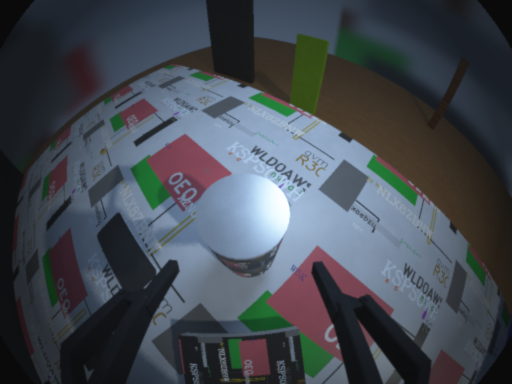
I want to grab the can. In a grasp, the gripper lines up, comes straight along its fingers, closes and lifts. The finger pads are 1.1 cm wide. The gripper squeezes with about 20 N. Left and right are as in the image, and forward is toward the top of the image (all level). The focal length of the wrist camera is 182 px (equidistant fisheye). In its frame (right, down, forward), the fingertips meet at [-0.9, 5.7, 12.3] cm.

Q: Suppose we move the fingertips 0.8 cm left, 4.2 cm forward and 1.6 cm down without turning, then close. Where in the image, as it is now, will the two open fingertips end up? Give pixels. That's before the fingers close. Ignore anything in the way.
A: [183, 224] and [293, 225]

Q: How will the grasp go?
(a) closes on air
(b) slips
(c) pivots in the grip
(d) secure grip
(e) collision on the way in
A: d

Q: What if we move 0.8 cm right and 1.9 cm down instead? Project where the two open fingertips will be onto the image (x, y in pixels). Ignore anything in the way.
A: [195, 270] and [314, 270]

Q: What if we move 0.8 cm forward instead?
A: [179, 256] and [311, 257]
